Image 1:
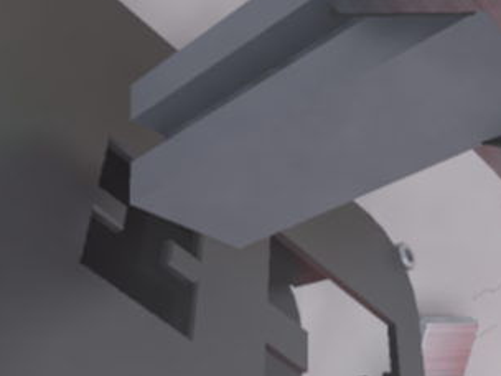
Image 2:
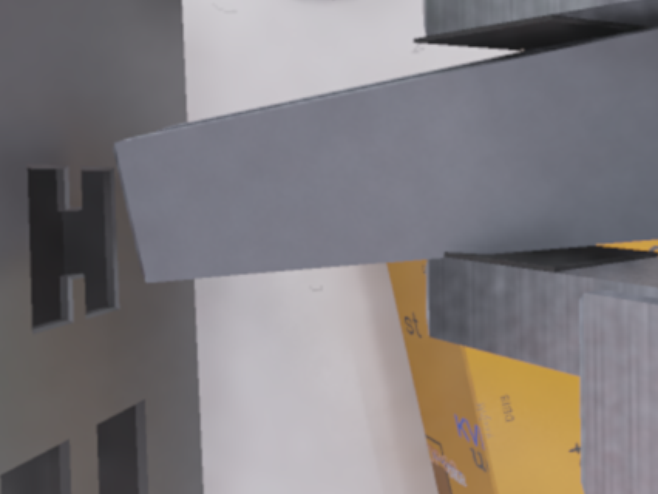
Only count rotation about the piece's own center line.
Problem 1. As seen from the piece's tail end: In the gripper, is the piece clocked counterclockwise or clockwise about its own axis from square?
counterclockwise

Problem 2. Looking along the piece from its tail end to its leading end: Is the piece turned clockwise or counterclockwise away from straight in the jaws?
counterclockwise

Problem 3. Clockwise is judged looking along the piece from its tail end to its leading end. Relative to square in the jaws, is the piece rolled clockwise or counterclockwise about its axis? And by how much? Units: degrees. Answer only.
counterclockwise, 8°

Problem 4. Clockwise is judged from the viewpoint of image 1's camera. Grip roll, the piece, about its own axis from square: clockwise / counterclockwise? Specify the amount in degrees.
counterclockwise, 8°
